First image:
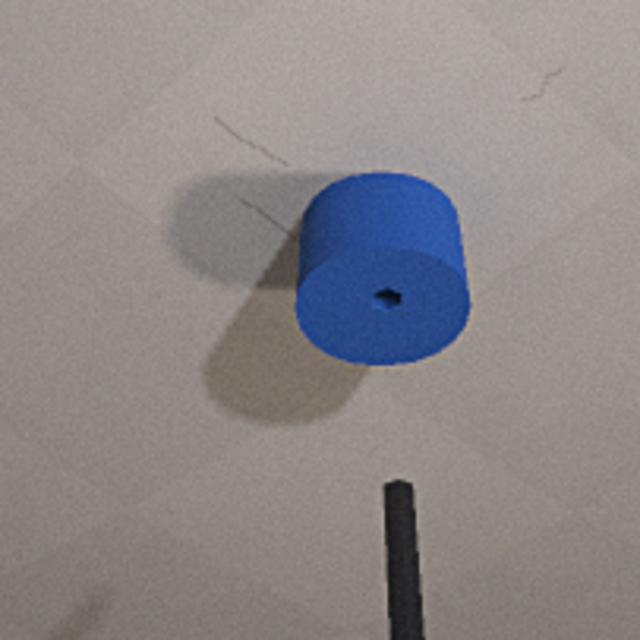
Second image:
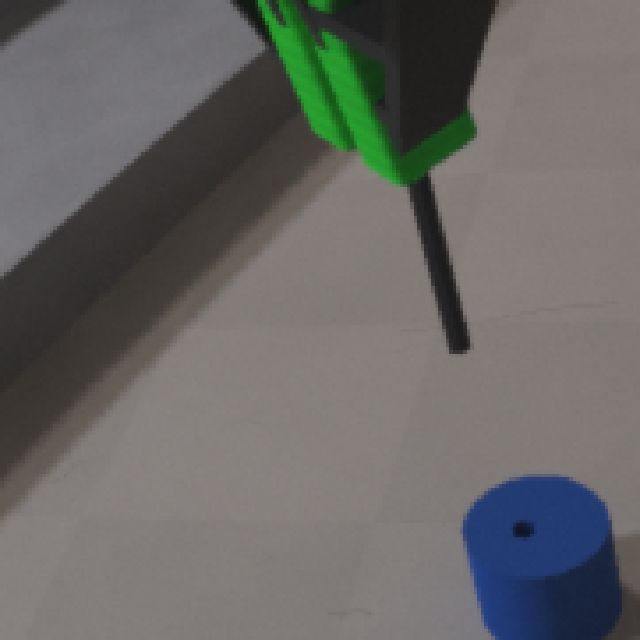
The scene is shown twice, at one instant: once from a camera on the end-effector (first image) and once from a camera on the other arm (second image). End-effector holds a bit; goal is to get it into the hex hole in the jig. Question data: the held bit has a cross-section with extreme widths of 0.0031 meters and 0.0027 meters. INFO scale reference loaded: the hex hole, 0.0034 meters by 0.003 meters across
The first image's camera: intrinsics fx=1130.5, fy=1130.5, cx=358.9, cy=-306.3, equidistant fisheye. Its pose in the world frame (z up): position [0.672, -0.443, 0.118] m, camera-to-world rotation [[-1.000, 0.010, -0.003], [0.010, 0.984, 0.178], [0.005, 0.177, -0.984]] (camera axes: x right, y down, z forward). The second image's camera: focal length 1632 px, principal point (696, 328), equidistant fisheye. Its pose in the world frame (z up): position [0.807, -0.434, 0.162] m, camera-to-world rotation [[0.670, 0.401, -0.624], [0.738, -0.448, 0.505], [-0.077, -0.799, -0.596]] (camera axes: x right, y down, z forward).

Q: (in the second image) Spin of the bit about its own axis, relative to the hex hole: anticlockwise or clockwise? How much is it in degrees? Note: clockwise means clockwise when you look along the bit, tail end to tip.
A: Can't tell exactly from this view: probably between 28° clockwise and 6° anticlockwise. A closer look or another angle would help.
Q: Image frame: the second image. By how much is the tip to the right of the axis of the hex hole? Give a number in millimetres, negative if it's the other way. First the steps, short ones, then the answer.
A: Tip at (460, 347), hex hole at (524, 529)
Gap along the axis ≈ 32.2 mm
Pushed straight in, it lands at (501, 542)
Its miss has a component of 25.4 px to the left
Scale that way ≈ 7.58 px/mm
Offset = 25.4 / 7.58 = 3.4 mm
=> -3.4
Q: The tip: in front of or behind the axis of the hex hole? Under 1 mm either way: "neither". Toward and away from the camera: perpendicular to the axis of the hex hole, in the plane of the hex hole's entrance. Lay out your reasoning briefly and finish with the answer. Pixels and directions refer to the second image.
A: The second image: tip at (460, 347), hex hole at (524, 529)
The first image: tip at (398, 487), hex hole at (387, 299)
Let g be the gap along the axis, d the offset away from the second image's camera, and s the offset to the right in the second image
s ≈ -3.3 mm
In the second image it looks 22.6 mm out along the axis: 0.73 g + 0.68 d + 0.01 s = 22.6
In the first image it looks 0.3 mm across the axis (right is positive): 0.86 d - 0.52 s = 0.3
Solving: g = 32.5 mm, d = -1.6 mm
=> in front
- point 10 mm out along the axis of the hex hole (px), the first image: (389, 357)
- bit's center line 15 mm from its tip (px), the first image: (405, 613)
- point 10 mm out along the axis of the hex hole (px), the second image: (513, 472)
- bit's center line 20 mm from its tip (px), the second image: (425, 208)
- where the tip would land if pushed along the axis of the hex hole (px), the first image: (388, 275)
